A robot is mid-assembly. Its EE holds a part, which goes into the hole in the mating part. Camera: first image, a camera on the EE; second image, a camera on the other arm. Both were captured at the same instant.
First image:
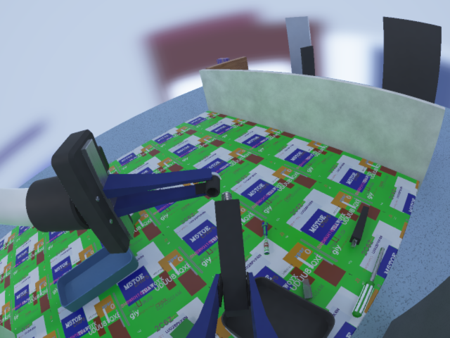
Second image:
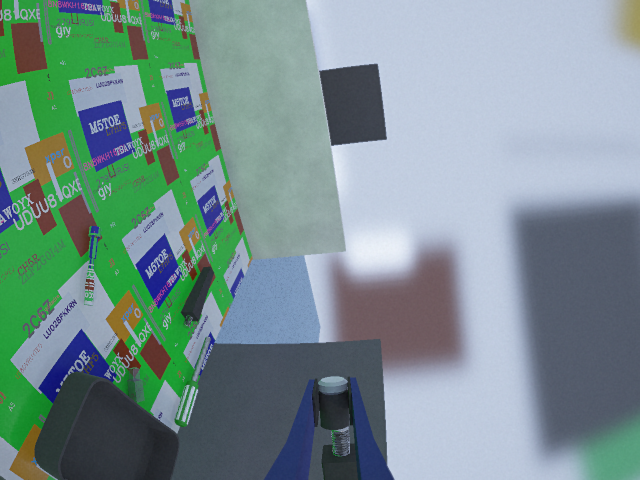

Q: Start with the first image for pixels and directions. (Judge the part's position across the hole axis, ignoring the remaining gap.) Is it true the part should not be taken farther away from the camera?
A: No
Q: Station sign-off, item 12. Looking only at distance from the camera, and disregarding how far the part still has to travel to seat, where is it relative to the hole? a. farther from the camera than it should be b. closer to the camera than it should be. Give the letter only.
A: b
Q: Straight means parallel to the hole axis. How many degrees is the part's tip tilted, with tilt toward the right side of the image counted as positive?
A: -2.2°
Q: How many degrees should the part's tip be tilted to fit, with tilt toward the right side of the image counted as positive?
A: 2.2°
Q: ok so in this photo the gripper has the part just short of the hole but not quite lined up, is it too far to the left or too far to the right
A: too far to the right
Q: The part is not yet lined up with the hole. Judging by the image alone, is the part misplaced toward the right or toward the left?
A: Toward the right
